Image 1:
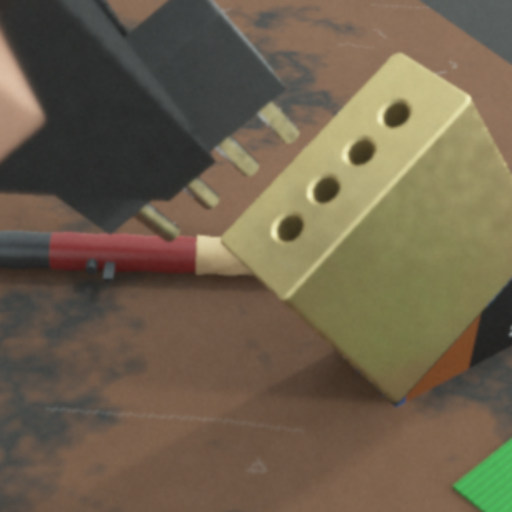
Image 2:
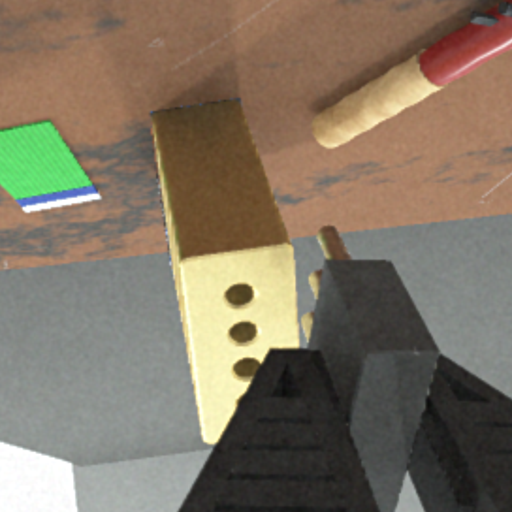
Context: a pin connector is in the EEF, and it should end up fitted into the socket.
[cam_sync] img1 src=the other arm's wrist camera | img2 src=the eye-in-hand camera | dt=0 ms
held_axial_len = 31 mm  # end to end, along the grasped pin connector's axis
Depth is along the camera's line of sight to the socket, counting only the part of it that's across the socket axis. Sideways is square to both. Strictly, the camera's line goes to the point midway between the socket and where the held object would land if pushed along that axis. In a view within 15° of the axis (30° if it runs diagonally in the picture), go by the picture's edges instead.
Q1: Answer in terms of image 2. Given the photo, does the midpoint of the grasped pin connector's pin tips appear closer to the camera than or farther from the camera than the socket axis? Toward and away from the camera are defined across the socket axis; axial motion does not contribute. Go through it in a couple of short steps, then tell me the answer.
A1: Image 2: leading end at (315, 299), socket at (245, 351)
Image 1: leading end at (230, 184), socket at (342, 169)
Let g be the gap along the axis, d the offset away from image 2's camera, and s the offset to the right in image 2
s ≈ 12.8 mm
In image 2 it looks -5.4 mm out along the axis: 0.7 g + 0.71 d - 0.04 s = -5.4
In image 1 it looks -14.9 mm across the axis (right is positive): 0.94 d - 0.35 s = -14.9
Solving: g = 4.3 mm, d = -11.1 mm
=> closer

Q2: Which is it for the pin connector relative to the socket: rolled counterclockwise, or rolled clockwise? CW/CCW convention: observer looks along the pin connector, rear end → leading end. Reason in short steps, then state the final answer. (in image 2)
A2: Across its leading end, its midline runs from (304, 299) to (325, 299)
Matched to the socket, that would run from (304, 300) to (325, 297)
So it's rolled about 12° clockwise
=> clockwise

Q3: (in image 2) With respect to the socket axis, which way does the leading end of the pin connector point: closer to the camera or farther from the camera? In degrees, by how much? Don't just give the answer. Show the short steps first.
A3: If it were straight, the pin connector would be seen about 43° from end-on
It's seen about 41° from end-on
Its rear end leans 43 - 41 = 2° closer to the camera, so its leading end points farther from the camera
=> farther, 2 degrees

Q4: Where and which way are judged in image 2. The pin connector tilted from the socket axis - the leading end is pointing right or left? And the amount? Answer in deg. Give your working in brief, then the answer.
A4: Leading end at (315, 299)
30 mm back along its center line: (374, 448)
If it were straight, that would be at (372, 455)
The difference has a component of 3.5 px right
At about 8.09 px/mm, that's 3.5 / 8.09 = 0.4 mm
Its rear end leans asin(0.4 / 30) = 1° that way, so its leading end points left
=> left, 1 degree

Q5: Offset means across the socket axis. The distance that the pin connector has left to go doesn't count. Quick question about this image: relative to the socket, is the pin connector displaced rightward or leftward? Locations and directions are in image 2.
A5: It's displaced rightward.

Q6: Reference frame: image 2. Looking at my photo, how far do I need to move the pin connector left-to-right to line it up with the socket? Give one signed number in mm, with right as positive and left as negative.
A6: -12.8 mm
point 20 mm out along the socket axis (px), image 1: (284, 97)
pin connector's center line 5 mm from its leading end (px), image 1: (213, 168)
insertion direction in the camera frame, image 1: [0.40, 0.47, 0.79]
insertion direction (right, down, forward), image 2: [-0.02, -0.50, 0.87]
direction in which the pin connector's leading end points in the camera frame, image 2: [-0.02, -0.46, 0.89]
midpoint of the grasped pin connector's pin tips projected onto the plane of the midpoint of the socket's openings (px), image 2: (308, 281)
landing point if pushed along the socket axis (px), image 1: (243, 197)
